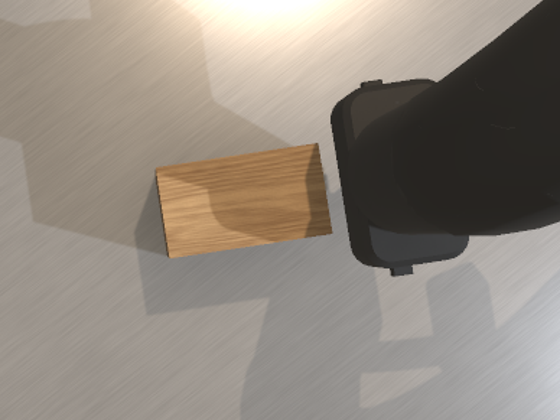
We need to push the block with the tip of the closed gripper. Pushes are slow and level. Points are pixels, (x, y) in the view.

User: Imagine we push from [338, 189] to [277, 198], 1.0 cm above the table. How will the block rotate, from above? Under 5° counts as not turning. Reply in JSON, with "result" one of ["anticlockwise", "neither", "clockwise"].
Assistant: {"result": "neither"}

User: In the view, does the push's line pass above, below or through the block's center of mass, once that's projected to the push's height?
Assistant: Through it

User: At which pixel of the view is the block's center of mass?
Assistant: [238, 203]

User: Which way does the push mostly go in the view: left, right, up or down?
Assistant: left
